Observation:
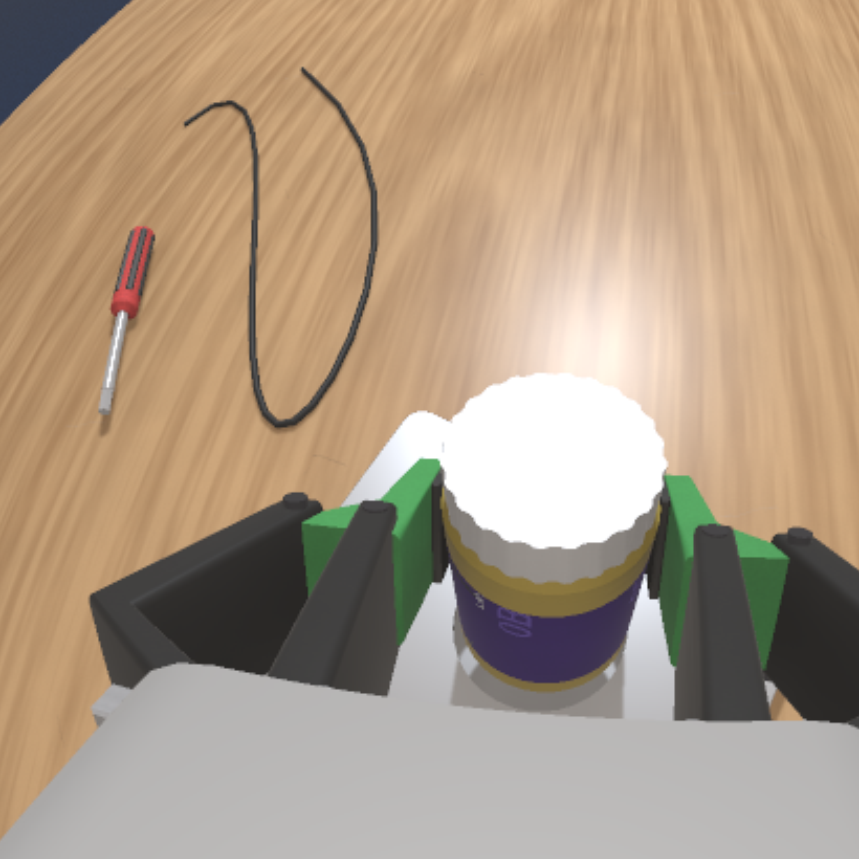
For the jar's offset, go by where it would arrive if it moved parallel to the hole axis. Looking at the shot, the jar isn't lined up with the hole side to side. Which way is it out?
Right
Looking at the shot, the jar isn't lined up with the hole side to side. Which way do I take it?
Left
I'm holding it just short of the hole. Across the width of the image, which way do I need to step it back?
To the left.
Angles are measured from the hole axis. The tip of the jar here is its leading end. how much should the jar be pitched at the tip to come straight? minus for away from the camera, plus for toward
-9.3°
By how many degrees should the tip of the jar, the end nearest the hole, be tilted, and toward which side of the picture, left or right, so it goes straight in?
2.3° to the right
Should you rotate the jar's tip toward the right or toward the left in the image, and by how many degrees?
Toward the right, 2.3°
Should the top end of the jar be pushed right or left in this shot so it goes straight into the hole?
Left.
